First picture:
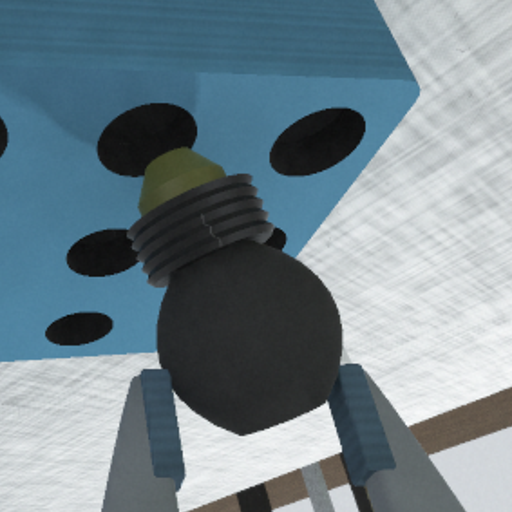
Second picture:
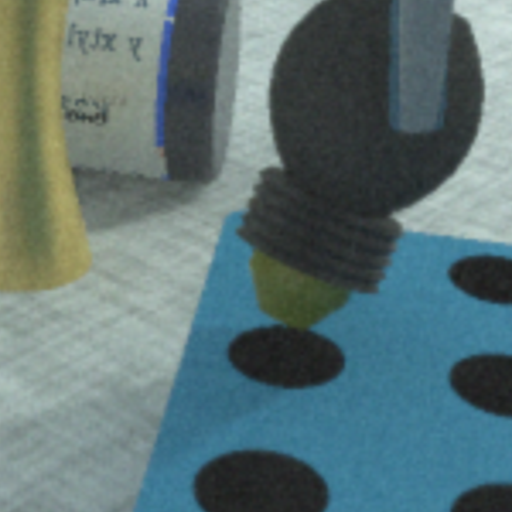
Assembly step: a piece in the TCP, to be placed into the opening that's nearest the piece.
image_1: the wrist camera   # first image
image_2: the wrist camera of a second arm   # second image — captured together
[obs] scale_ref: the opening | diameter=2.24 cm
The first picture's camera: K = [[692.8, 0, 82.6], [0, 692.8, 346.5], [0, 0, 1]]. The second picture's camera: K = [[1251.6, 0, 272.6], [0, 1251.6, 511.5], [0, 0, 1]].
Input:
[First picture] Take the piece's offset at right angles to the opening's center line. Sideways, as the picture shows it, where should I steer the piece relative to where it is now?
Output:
Further left

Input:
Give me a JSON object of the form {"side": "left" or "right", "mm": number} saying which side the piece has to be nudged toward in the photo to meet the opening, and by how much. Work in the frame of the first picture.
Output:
{"side": "left", "mm": 3.2}

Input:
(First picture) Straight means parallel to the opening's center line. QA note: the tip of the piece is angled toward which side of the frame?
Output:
Left

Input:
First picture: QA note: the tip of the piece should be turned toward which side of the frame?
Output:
Right

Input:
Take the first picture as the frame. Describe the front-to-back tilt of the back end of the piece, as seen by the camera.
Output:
Leaning away from the camera

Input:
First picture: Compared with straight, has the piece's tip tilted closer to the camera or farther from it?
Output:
Closer to the camera.

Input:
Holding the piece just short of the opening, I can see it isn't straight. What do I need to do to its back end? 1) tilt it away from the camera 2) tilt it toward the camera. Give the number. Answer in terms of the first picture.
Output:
2
